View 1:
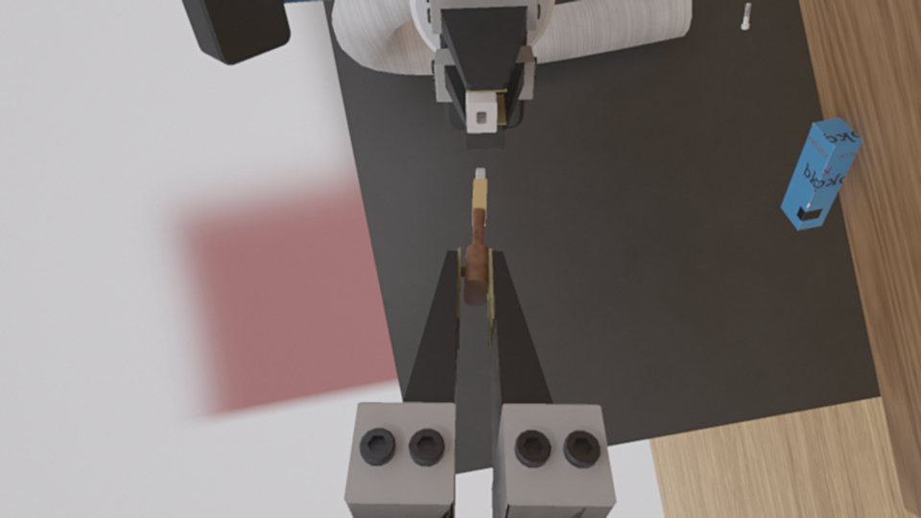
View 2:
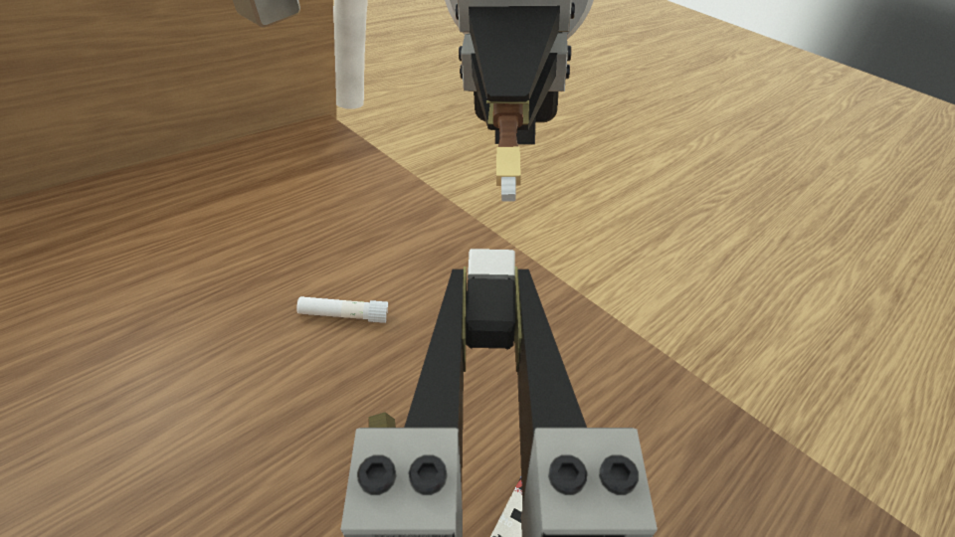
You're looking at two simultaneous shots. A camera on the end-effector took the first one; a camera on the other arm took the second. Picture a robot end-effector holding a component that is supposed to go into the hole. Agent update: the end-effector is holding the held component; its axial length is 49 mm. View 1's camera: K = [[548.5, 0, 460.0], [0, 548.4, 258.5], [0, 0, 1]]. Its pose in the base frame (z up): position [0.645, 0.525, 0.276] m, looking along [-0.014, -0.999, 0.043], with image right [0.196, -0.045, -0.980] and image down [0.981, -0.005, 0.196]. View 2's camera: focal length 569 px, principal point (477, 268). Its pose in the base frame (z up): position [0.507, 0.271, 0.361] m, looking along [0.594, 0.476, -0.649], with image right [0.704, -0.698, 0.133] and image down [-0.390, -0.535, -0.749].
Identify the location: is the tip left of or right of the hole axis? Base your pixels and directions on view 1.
Left

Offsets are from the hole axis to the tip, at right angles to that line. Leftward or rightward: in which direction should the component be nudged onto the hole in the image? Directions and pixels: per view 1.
Rightward

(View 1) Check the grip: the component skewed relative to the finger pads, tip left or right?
Right

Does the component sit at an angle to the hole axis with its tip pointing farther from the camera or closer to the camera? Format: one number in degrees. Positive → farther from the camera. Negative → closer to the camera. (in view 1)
0

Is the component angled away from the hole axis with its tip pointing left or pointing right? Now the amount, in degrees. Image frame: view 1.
Right, 2 degrees

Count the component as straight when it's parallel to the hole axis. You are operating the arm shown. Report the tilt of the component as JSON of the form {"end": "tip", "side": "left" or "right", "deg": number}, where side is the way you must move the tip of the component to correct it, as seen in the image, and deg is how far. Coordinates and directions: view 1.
{"end": "tip", "side": "left", "deg": 2}

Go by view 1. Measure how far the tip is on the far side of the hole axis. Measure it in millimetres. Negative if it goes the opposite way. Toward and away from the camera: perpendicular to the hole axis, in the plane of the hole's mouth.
4.4

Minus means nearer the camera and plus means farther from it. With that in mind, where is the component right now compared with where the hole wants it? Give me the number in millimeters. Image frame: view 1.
+4.4 mm

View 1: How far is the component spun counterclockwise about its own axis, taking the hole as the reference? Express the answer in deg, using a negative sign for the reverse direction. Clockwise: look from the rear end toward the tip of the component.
-3
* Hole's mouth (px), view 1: (481, 118)
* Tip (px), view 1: (480, 173)
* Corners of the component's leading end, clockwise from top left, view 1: (476, 168), (485, 168), (485, 179), (475, 178)
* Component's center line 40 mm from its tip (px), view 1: (476, 265)
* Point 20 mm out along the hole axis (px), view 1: (482, 152)
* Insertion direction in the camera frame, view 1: [0.01, -0.72, 0.69]
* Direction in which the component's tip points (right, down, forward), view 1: [0.05, -0.72, 0.70]
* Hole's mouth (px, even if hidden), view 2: (491, 263)
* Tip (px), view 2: (508, 197)
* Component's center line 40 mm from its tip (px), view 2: (508, 115)
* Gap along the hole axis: 25.0 mm
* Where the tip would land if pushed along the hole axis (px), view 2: (508, 261)
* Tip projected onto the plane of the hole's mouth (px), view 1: (479, 129)

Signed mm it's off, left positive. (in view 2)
-4.4 mm

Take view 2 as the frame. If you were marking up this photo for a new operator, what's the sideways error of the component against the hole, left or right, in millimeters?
Right, 4.4 mm
